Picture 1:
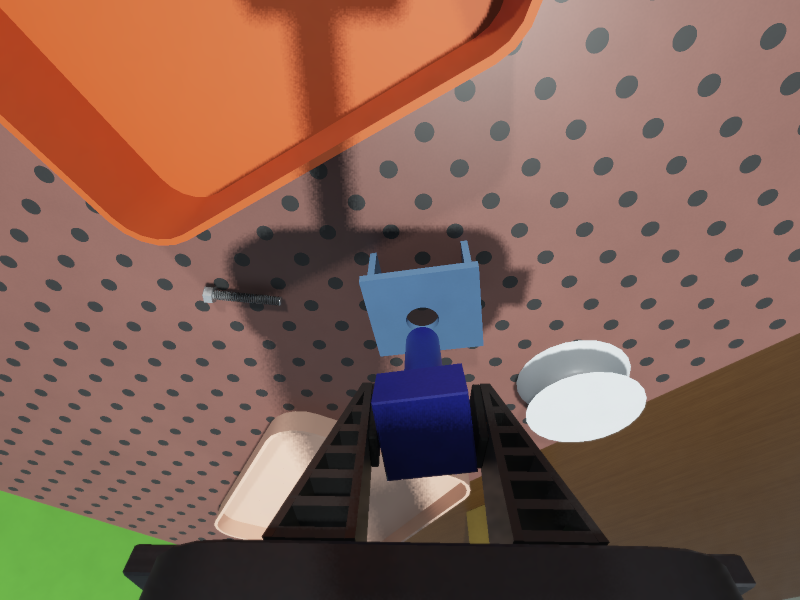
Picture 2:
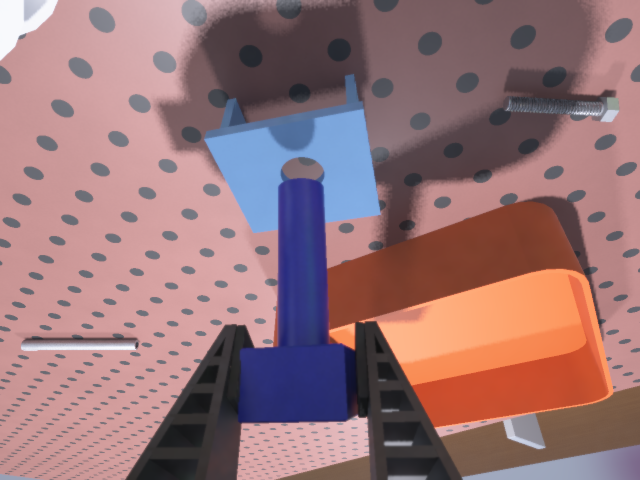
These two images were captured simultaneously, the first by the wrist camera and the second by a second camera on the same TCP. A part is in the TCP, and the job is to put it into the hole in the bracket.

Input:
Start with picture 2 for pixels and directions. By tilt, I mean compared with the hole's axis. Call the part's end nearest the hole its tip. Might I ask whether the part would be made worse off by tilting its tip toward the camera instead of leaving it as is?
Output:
Yes
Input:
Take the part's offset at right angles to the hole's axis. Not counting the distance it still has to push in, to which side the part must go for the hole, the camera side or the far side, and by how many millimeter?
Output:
To the far side, 3.3 mm.
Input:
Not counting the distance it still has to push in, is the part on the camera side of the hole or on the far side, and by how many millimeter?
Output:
On the camera side, 3.3 mm.
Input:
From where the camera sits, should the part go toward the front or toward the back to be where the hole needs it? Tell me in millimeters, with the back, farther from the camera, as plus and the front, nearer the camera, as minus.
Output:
+3.3 mm
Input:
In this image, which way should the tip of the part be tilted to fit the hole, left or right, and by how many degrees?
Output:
Right, 4 degrees
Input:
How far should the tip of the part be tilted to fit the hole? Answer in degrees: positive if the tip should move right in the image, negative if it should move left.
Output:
+4°
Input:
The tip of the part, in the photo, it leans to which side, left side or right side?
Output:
left
